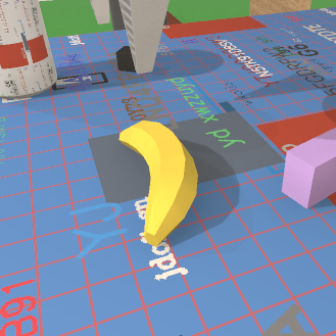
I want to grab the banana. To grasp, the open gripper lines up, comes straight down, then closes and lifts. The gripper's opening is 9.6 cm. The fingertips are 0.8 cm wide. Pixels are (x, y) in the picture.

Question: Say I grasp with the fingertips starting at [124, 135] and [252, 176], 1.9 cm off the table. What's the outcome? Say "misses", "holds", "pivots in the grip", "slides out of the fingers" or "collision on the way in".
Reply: slides out of the fingers
